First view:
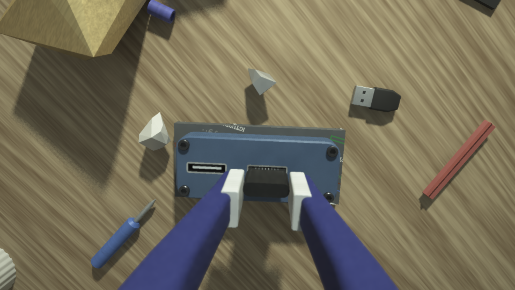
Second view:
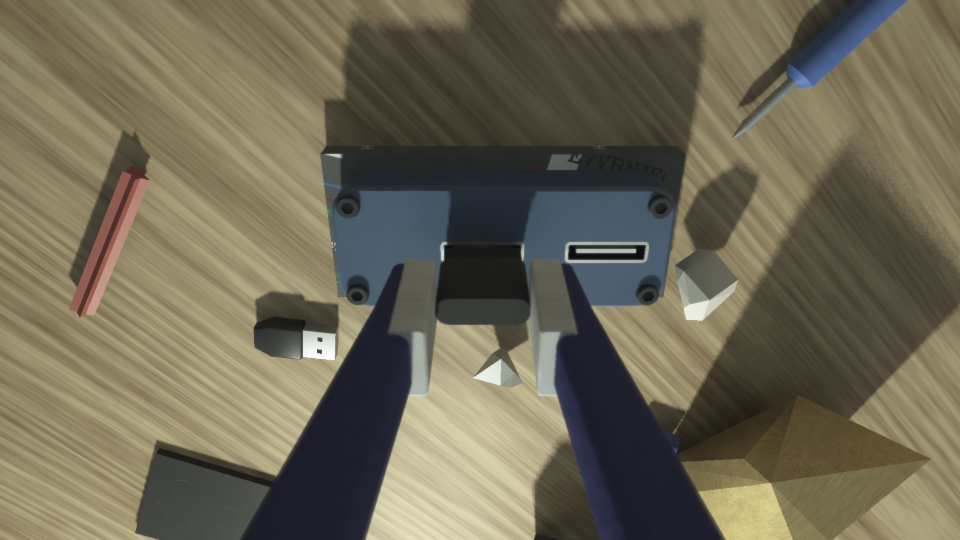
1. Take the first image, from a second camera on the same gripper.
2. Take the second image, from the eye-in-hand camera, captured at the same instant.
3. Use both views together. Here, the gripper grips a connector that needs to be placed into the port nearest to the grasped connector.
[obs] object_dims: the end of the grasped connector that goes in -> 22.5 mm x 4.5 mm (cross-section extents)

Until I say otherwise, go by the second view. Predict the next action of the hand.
It's lined up and straight, so guide it straight in.
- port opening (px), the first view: [267, 170]
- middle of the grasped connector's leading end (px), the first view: [266, 171]
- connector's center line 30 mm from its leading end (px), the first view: [266, 188]
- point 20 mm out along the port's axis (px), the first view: [266, 181]
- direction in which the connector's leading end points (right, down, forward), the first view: [0.03, -0.22, 0.98]
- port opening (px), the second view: [482, 252]
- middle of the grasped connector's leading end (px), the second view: [482, 254]
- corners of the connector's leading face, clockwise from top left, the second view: [445, 247], [520, 247], [520, 260], [445, 260]
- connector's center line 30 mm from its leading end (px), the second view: [482, 305]
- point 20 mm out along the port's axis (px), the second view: [482, 285]
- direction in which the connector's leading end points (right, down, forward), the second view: [0.00, -0.47, 0.88]
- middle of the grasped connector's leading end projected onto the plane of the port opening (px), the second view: [482, 252]
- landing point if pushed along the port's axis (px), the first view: [266, 170]
